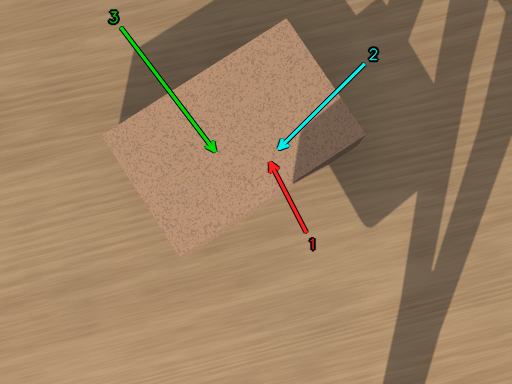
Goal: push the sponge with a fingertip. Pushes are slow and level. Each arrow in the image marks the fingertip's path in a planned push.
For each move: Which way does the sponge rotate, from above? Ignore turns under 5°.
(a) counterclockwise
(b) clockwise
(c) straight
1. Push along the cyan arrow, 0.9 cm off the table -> b
